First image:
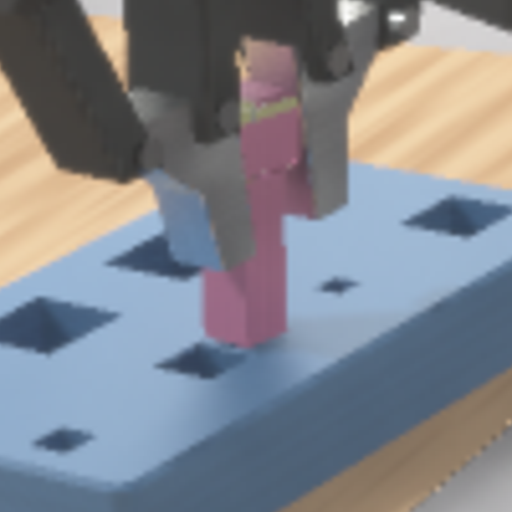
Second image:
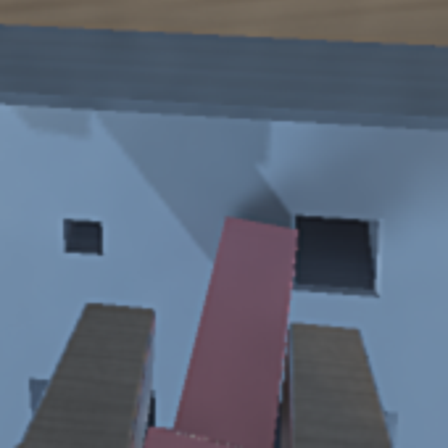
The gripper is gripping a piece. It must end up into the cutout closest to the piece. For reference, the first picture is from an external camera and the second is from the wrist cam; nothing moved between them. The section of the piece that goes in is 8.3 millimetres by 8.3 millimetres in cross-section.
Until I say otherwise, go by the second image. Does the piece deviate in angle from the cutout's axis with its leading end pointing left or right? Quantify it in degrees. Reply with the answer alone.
4.4 degrees right
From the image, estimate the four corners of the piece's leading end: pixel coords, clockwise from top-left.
[225, 216], [297, 230], [291, 291], [221, 277]
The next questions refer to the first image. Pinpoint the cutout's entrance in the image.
[205, 360]
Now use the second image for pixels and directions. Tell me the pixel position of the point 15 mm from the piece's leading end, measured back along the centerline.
[236, 379]
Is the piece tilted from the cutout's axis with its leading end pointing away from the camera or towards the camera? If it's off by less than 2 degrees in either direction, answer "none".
none
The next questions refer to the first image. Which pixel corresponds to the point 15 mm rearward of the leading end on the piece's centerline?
[242, 232]
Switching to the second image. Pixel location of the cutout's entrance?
[336, 256]
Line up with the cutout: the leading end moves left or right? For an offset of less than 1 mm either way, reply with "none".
right
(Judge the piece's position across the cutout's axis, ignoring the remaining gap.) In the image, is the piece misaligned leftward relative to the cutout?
Yes
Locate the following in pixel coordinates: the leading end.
[258, 254]
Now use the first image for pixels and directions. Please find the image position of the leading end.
[245, 333]
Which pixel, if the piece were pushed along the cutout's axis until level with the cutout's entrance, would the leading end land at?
[246, 337]
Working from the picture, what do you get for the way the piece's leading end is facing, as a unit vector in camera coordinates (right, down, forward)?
[0.00, 0.96, 0.27]
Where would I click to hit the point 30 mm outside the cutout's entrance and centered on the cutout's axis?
[184, 158]
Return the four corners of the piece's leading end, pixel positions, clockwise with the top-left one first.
[203, 335], [244, 319], [288, 331], [247, 347]
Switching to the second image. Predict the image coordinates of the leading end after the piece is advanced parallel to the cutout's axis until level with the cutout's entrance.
[259, 250]
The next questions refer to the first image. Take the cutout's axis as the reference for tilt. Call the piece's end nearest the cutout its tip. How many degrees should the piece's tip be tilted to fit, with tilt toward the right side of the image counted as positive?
3.8°
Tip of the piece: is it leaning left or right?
Left.
